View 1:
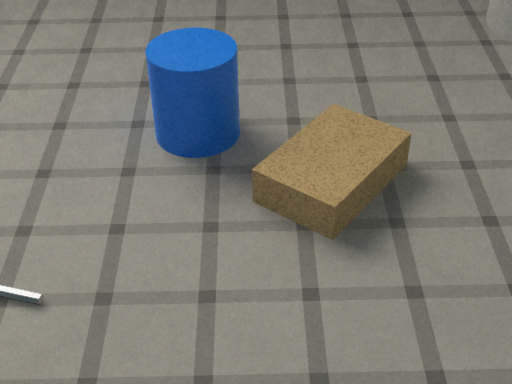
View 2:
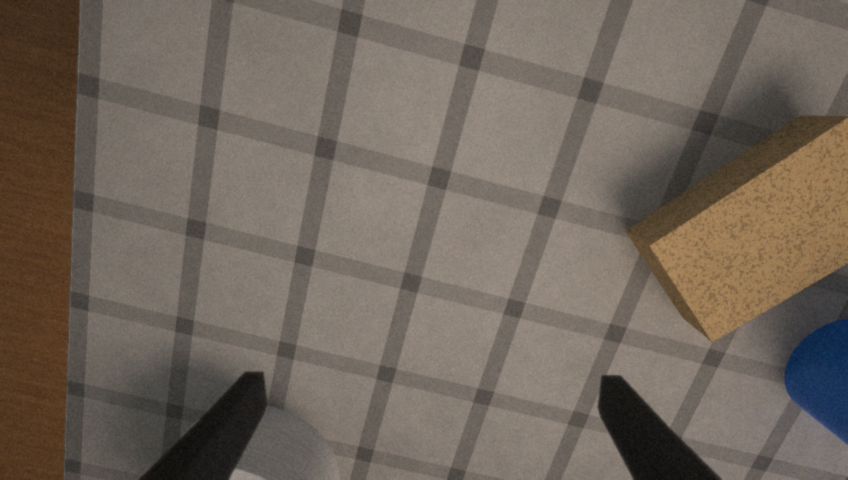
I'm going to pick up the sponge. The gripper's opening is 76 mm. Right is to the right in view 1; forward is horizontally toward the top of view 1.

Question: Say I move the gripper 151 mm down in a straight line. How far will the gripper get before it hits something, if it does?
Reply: About 136 mm
